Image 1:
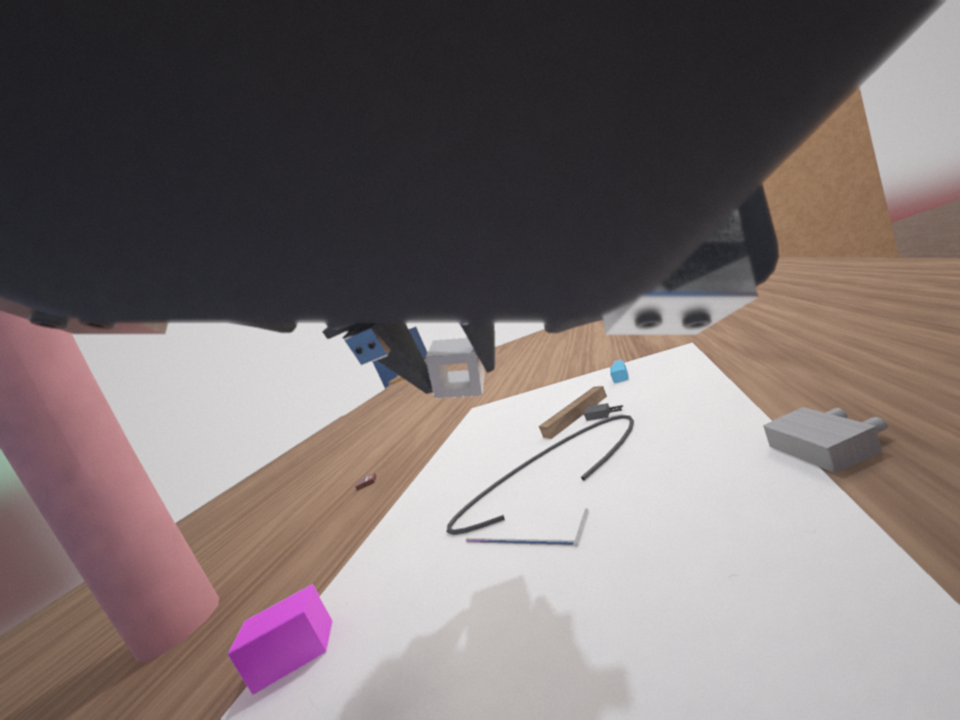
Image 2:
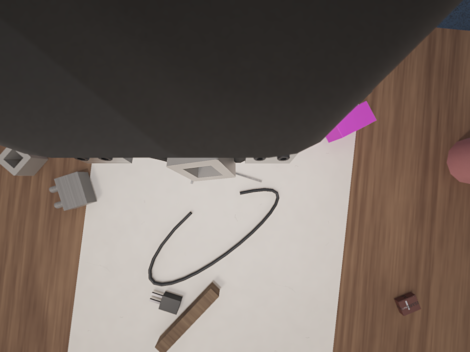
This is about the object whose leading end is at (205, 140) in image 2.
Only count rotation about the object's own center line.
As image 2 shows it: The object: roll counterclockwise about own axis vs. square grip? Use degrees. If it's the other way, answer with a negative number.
18
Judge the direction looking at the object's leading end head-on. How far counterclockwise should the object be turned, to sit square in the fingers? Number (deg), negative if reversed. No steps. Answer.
18
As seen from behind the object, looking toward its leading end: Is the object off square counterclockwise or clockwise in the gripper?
counterclockwise
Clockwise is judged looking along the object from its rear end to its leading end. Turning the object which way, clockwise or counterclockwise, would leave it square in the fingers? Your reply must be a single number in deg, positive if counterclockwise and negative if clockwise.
-18
